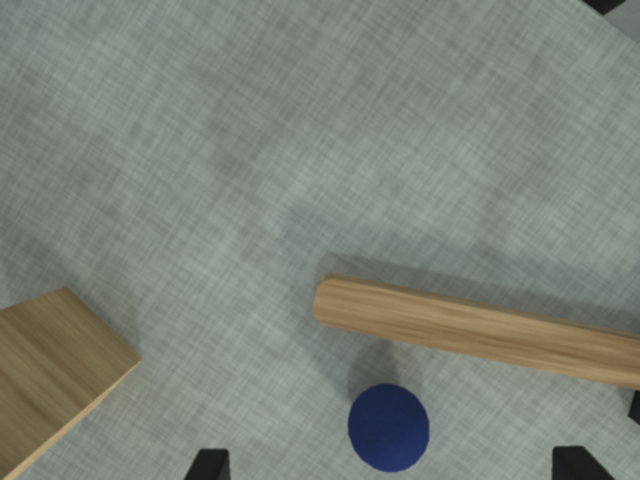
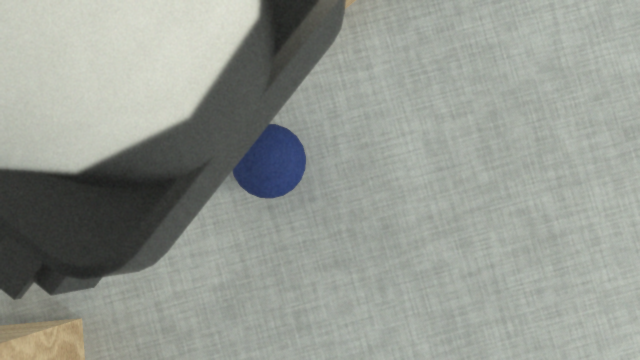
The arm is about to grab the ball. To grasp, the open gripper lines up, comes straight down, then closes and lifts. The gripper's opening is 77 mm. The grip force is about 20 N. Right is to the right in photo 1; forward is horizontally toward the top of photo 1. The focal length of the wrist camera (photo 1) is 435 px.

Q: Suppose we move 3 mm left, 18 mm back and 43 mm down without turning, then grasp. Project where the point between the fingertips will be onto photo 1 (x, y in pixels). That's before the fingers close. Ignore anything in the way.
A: [364, 439]

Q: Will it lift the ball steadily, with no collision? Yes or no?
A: No

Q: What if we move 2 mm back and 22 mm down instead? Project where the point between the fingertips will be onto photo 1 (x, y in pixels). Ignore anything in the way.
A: [379, 428]
